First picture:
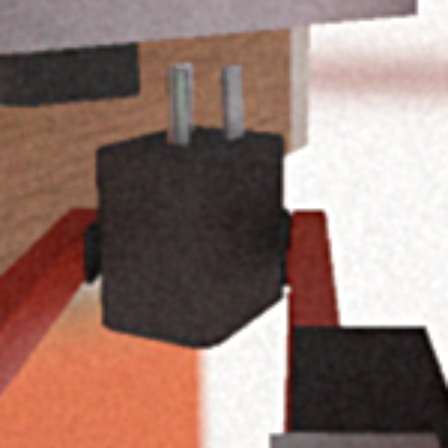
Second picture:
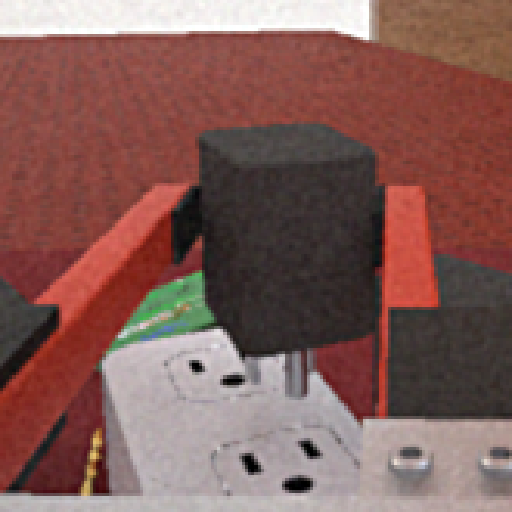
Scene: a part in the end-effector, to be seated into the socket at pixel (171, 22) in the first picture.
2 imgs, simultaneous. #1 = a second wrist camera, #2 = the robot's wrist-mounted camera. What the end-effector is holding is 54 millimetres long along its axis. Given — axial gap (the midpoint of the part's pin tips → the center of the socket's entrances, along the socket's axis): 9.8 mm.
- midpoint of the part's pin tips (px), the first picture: (193, 67)
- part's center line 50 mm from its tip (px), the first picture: (197, 294)
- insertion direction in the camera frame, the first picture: [0.01, -0.98, -0.19]
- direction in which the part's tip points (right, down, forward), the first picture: [0.01, -0.98, -0.19]
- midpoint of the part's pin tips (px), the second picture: (287, 383)
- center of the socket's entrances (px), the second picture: (288, 468)
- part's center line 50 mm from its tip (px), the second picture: (284, 159)
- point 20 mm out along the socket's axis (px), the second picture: (287, 376)
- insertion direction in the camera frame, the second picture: [-0.01, 0.98, 0.19]
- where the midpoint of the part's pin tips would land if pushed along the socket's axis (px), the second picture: (288, 425)
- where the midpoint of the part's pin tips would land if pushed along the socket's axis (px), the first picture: (192, 19)

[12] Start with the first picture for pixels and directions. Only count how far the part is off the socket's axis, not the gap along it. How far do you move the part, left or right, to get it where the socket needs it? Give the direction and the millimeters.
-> 4.2 mm left

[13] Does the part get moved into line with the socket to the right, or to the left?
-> left

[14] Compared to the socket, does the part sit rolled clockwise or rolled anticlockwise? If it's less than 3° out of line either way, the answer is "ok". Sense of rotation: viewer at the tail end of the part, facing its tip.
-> ok

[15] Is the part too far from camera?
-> Yes

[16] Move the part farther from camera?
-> No
